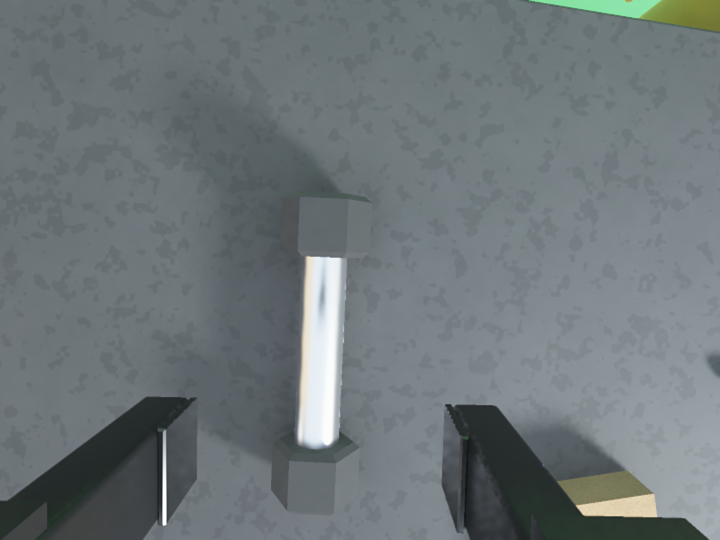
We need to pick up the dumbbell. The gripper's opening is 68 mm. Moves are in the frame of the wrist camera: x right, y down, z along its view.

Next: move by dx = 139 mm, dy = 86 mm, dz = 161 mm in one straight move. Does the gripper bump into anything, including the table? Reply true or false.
true

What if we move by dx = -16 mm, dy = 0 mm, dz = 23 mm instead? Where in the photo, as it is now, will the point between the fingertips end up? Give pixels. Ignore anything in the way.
[276, 417]

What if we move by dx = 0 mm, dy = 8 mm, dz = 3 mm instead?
[320, 466]

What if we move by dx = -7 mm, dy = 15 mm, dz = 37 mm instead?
[308, 448]

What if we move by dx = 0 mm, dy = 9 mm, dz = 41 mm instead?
[329, 427]
